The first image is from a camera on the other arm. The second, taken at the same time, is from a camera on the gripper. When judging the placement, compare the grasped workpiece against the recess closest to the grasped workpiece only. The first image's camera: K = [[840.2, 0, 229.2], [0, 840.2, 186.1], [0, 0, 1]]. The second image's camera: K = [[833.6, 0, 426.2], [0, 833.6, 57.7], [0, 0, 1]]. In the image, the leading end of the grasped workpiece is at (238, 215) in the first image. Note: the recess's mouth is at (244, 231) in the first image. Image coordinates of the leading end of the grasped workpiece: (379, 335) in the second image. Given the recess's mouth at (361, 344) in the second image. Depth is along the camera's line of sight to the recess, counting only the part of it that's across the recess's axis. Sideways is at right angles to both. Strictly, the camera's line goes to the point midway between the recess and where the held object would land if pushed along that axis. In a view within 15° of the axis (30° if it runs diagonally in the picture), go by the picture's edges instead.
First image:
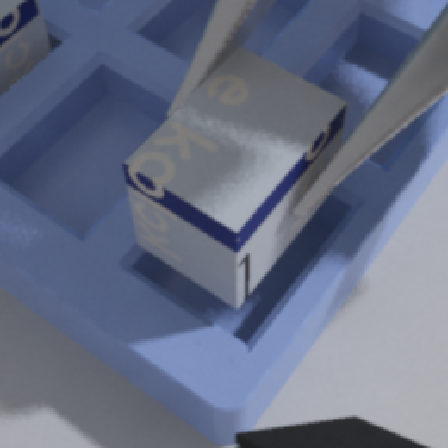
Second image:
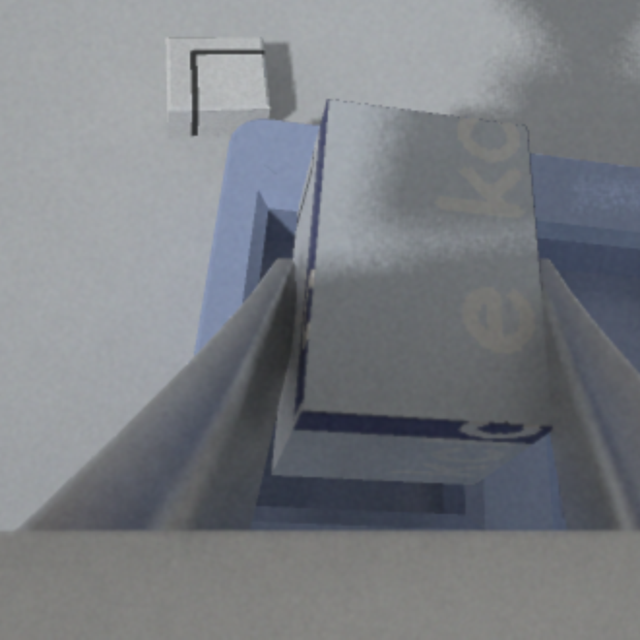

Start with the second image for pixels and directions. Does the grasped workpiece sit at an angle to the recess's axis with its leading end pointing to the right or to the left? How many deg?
0°
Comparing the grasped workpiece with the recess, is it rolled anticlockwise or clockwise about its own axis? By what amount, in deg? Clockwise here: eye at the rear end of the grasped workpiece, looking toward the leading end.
0°
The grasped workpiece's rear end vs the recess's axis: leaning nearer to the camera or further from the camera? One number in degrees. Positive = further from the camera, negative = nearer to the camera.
0
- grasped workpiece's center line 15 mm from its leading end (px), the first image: (238, 174)
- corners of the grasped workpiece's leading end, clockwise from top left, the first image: (239, 134), (334, 188), (237, 310), (137, 244)
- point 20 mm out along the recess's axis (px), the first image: (244, 177)
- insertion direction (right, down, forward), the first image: [0.01, 0.57, 0.82]
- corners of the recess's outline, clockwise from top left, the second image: (269, 202), (461, 223), (469, 512), (232, 502)
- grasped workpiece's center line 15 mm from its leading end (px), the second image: (403, 293)
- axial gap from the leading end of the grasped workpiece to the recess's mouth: 5 mm
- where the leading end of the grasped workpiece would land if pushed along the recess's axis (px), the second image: (373, 346)
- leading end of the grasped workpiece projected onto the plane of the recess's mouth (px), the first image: (238, 227)
